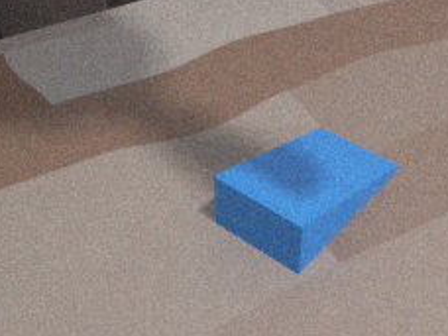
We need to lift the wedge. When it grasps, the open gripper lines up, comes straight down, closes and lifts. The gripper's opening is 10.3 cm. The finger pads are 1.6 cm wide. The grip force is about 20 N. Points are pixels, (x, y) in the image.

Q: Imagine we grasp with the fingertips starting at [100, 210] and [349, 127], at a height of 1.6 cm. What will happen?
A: It slips out of the fingers as they lift.
